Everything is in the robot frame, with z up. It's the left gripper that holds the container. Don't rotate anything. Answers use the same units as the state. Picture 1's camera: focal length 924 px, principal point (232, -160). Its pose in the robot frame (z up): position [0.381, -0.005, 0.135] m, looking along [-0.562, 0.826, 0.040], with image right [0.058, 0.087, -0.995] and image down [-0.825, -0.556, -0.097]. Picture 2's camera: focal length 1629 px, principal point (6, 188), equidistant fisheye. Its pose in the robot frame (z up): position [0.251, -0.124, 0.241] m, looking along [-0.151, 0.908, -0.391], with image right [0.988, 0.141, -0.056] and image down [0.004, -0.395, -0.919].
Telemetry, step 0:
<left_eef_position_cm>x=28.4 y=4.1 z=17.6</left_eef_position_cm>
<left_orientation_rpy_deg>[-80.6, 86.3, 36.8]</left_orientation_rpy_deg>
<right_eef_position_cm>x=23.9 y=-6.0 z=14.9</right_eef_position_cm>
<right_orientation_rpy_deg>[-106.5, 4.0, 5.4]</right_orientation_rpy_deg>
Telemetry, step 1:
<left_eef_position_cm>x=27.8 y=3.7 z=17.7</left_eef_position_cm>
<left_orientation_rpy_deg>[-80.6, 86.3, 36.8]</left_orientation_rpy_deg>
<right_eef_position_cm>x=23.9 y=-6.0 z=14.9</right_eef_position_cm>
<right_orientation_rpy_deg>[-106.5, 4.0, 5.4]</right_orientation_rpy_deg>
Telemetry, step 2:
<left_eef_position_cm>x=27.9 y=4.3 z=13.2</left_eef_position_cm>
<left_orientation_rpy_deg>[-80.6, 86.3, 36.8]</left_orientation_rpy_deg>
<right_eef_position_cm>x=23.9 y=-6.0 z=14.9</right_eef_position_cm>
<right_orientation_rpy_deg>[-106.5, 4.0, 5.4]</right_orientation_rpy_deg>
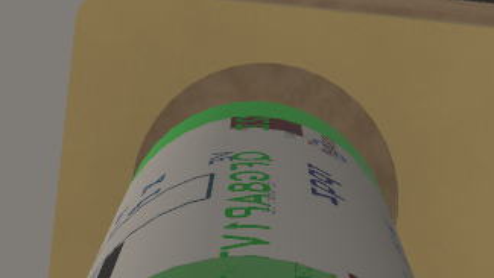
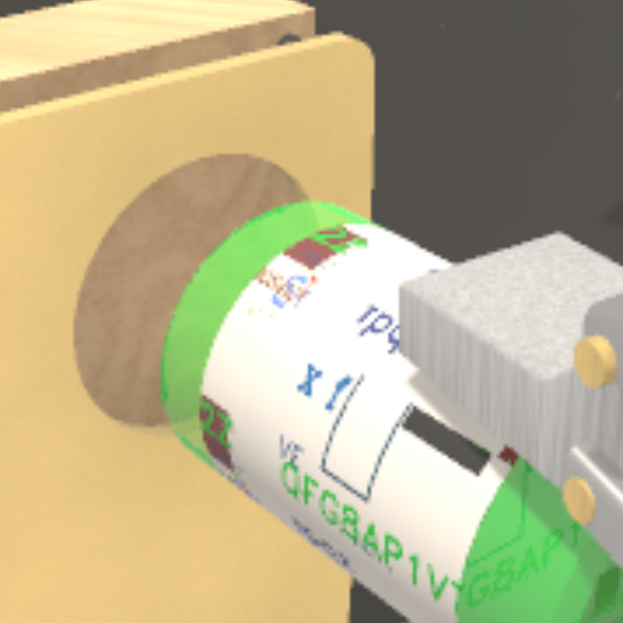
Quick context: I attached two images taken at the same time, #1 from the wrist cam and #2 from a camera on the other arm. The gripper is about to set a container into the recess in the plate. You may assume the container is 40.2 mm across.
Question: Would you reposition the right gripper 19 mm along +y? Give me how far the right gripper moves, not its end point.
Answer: x=0.0 y=1.9 z=0.0
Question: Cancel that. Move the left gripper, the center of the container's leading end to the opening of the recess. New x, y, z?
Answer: x=26.9 y=5.6 z=13.1
